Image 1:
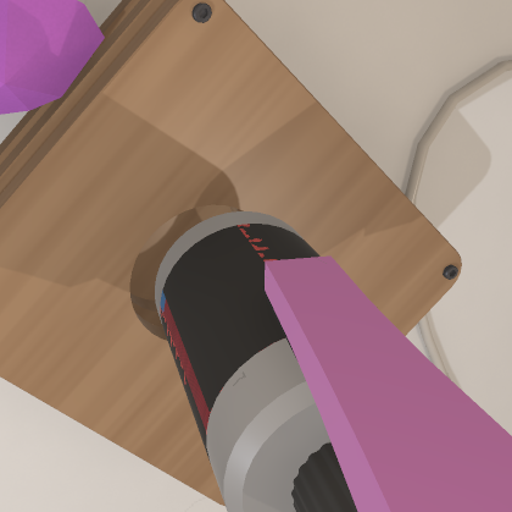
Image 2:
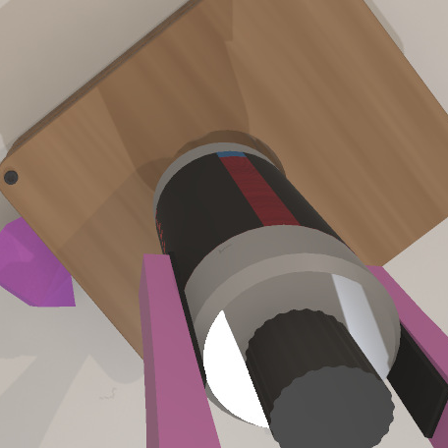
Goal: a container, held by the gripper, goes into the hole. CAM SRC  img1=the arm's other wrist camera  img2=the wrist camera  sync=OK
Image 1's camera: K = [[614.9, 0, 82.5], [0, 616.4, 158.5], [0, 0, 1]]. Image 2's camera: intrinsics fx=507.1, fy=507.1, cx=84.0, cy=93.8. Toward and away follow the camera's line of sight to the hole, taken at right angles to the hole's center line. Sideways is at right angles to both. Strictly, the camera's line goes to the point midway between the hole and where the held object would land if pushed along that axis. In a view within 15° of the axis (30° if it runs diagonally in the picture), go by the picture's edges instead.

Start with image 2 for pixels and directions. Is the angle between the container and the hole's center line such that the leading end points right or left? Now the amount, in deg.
1 degree right
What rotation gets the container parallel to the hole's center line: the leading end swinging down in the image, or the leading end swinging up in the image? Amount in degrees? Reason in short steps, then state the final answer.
Leading end at [217, 201]
50 mm back along its center line: [286, 331]
If it were straight, that would be at [295, 289]
The difference has a component of 43.9 px down in the image
At about 5.38 px/mm, that's 43.9 / 5.38 = 8.2 mm
Its back end leans asin(8.2 / 50) = 9° that way, so its leading end points up in the image
=> 9 degrees down
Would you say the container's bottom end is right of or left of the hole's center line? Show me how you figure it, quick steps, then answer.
Leading end at [217, 201], hole at [224, 192]
Gap along the axis ≈ 13.1 mm
Pushed straight in, it lands at [205, 188]
Its miss has a component of 19.0 px left
Scale that way ≈ 3.32 px/mm
Offset = 19.0 / 3.32 = 5.7 mm
=> left
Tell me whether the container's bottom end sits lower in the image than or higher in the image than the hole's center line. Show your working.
Leading end at [217, 201], hole at [224, 192]
Gap along the axis ≈ 13.1 mm
Pushed straight in, it lands at [205, 188]
Its miss has a component of 4.8 px up in the image
Scale that way ≈ 3.26 px/mm
Offset = 4.8 / 3.26 = 1.5 mm
=> higher
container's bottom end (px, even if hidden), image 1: [232, 281]
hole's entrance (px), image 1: [203, 276]
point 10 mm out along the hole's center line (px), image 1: [221, 297]
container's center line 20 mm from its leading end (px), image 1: [263, 333]
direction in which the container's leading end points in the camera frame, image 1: [-0.08, -0.32, 0.94]
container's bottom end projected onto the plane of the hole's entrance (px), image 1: [207, 255]
